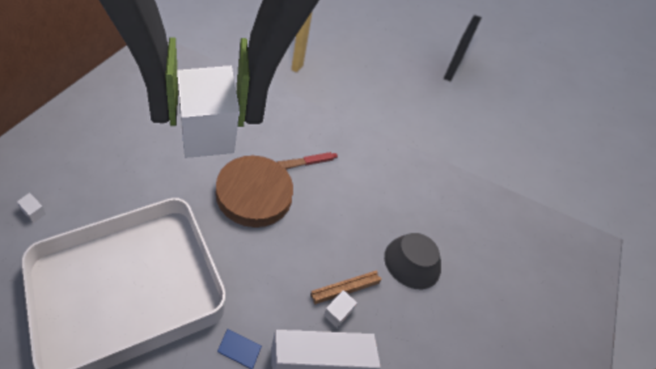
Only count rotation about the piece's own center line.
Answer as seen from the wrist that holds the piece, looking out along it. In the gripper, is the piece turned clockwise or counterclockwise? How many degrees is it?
counterclockwise, 7°

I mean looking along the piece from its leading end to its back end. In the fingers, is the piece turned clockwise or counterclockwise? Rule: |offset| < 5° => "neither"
clockwise

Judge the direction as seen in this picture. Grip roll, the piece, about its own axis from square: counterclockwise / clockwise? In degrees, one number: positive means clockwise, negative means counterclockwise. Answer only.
-7

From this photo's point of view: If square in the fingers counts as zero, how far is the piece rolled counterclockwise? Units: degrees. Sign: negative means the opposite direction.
7
